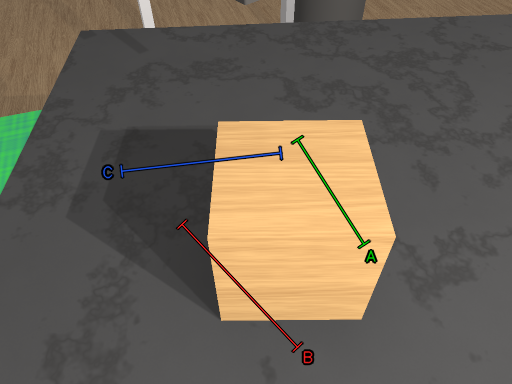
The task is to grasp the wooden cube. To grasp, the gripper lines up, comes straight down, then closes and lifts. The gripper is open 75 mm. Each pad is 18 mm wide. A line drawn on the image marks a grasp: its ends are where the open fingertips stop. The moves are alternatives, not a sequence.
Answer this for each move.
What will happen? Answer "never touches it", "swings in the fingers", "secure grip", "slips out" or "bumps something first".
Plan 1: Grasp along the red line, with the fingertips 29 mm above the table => slips out
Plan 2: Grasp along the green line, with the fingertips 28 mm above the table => bumps something first
